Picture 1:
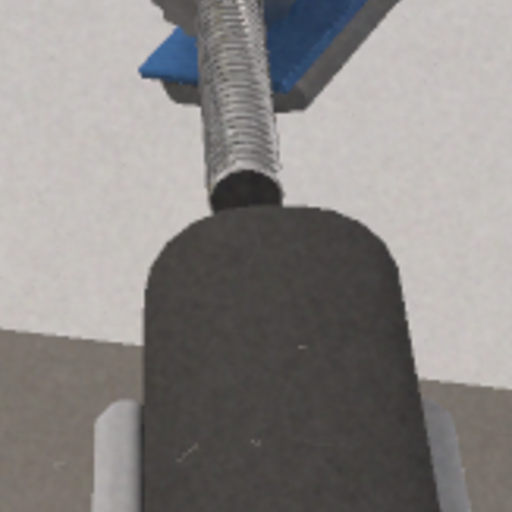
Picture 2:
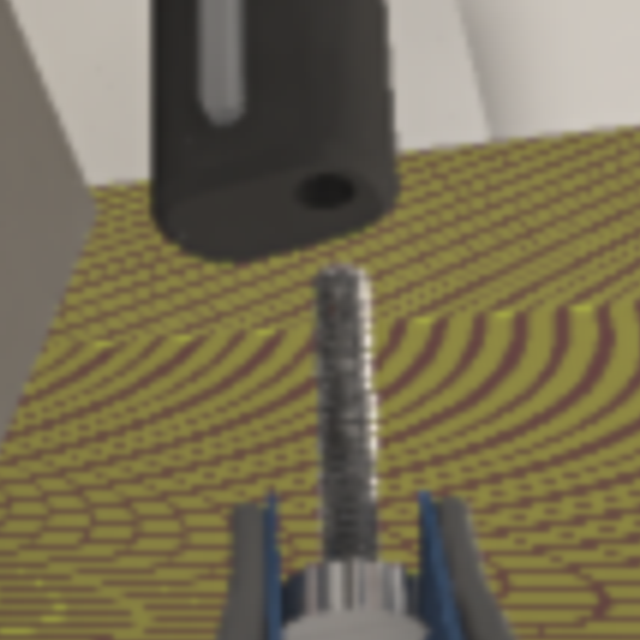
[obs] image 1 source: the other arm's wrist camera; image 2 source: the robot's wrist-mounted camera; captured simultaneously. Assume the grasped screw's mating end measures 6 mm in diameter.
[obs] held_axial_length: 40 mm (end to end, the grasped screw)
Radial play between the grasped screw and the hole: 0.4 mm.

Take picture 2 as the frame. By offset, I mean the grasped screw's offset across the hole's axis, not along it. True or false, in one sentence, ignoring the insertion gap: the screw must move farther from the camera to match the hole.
False, it must not move farther from the camera.

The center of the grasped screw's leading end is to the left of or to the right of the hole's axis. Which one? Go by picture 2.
Right

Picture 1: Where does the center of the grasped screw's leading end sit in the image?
(245, 199)

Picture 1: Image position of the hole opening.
(301, 268)

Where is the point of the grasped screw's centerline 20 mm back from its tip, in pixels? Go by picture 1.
(233, 63)

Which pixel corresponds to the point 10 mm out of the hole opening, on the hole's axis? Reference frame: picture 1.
(292, 189)

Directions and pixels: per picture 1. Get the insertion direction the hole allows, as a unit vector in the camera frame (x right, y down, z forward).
[0.08, 0.53, -0.85]

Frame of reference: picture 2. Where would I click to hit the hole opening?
(324, 192)

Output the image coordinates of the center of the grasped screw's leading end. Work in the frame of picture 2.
(339, 279)

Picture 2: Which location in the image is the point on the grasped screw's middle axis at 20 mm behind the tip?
(346, 446)

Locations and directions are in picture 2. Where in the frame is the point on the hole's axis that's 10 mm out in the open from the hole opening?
(328, 270)

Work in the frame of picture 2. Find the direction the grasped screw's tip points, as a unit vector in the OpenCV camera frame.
[0.01, -0.88, 0.47]

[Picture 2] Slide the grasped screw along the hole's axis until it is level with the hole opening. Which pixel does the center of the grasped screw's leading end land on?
(336, 209)

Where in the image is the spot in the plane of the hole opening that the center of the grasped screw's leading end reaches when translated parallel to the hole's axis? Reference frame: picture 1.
(251, 269)

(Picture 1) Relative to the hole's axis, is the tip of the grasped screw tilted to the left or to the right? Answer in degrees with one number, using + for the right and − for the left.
0.2
